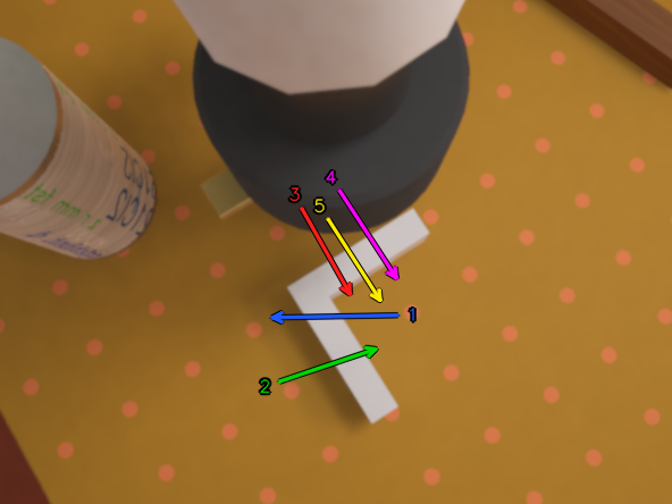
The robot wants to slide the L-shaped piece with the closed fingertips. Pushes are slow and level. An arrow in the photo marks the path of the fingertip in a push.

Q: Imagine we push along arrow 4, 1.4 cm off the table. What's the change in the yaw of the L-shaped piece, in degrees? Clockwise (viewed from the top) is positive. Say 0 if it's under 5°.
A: 21
